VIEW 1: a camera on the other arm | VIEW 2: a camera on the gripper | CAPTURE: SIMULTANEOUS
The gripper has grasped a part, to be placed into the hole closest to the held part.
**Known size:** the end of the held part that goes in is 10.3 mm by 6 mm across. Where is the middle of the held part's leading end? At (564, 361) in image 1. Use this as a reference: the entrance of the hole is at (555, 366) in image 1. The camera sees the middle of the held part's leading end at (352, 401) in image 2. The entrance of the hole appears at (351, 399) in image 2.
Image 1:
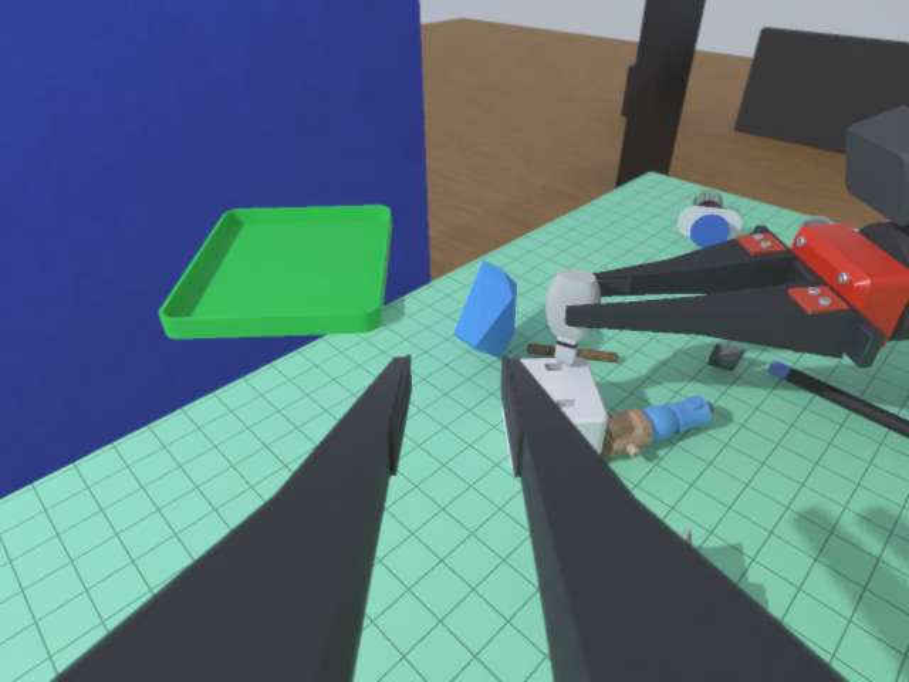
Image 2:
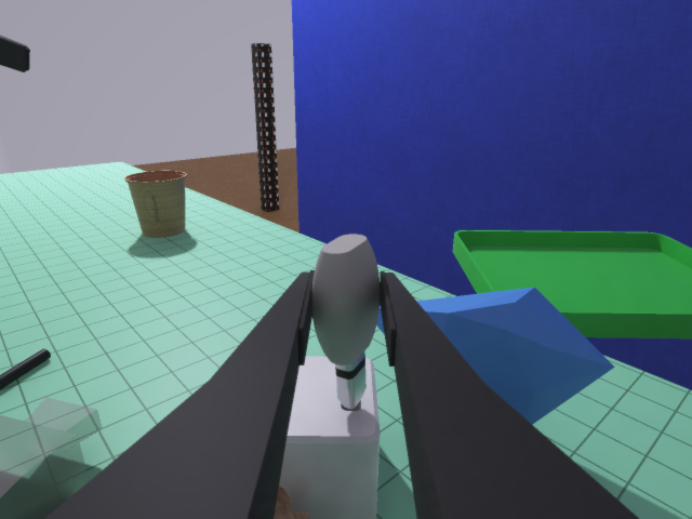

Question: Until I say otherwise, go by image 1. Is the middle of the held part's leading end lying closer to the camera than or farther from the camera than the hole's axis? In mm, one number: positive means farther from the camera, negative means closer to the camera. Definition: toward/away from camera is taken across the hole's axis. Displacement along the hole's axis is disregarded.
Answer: 1.5
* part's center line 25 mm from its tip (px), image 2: (349, 330)
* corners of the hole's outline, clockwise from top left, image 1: (544, 362), (565, 362), (567, 370), (546, 370)
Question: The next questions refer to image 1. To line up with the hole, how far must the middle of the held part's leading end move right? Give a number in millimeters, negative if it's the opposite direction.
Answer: -4.0
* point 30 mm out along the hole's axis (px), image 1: (561, 317)
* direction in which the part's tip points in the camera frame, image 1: [0.01, 0.77, 0.64]
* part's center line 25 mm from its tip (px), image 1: (570, 322)
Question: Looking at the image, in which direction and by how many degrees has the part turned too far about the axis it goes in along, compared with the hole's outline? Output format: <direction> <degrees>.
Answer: clockwise 29
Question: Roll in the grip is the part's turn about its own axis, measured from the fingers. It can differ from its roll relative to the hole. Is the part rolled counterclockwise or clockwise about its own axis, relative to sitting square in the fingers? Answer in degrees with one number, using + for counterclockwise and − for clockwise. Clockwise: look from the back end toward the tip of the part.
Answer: -29
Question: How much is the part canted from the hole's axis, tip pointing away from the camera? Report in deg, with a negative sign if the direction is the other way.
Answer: 3
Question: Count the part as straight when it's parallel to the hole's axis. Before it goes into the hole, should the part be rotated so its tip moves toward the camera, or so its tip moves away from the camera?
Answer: It should be rotated so its tip moves toward the camera.
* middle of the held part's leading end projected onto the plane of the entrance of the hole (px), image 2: (352, 408)
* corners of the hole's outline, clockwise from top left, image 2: (341, 388), (360, 388), (361, 410), (341, 410)
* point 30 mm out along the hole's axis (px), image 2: (352, 316)
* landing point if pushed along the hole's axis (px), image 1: (564, 365)
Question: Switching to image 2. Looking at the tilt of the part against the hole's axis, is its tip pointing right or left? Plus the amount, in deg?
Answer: 3° right
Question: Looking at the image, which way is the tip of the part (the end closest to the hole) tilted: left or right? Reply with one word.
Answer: right
